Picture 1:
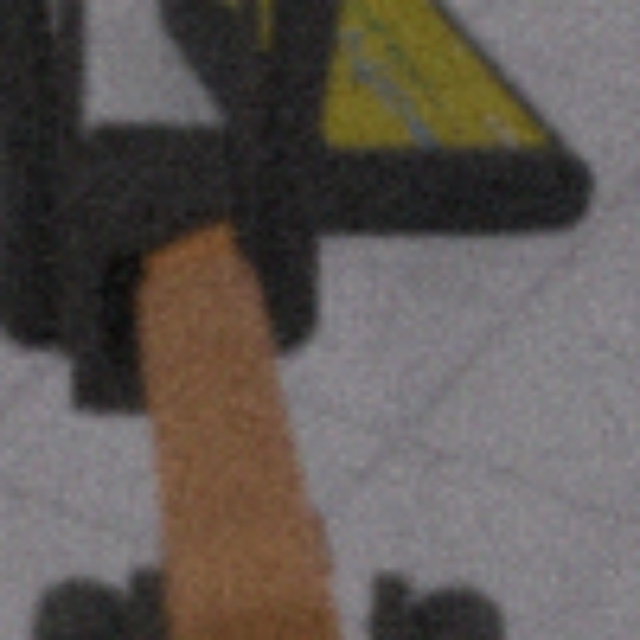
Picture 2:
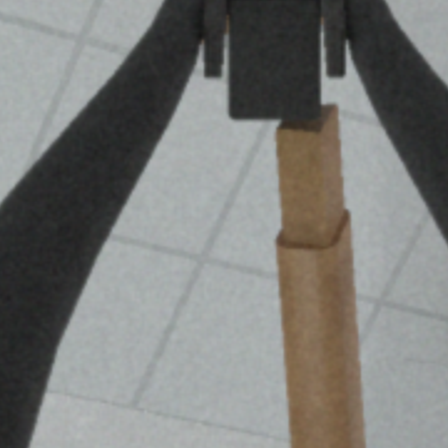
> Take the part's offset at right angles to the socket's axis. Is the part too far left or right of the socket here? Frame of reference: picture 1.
right

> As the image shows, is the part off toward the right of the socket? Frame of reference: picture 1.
Yes

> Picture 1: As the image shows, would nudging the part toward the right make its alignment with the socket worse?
Yes

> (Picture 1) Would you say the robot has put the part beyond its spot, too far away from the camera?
No

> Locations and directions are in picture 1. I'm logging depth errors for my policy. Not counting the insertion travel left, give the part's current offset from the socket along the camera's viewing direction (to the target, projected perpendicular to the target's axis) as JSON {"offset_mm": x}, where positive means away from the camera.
{"offset_mm": -2}

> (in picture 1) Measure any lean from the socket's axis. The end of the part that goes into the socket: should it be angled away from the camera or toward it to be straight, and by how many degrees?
Toward the camera, 4°

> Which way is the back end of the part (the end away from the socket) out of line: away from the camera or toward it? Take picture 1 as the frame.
Toward it

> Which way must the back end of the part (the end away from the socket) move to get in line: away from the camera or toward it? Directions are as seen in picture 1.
Away from the camera

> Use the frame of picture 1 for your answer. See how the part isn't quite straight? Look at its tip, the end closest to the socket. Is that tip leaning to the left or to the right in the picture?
Left

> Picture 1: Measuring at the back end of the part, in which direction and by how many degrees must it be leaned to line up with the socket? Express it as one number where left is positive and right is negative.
+3°

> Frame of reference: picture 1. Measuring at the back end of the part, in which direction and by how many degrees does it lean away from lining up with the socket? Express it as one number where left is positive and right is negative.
-3°

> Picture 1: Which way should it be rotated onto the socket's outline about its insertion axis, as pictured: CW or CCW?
CW

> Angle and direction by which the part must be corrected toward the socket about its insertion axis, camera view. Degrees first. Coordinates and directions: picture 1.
14° clockwise

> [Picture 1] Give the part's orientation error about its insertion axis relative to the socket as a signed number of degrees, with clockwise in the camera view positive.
-14°
